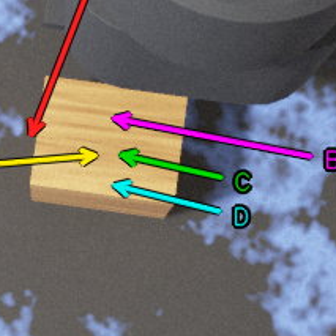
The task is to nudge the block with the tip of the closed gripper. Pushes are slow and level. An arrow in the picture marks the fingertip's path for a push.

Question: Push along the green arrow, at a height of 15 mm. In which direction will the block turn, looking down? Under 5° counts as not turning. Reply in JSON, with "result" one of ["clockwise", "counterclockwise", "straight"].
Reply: {"result": "straight"}

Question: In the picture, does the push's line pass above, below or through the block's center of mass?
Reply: Through it

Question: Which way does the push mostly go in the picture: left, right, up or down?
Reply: left

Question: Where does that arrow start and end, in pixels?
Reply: From (220, 177) to (122, 155)
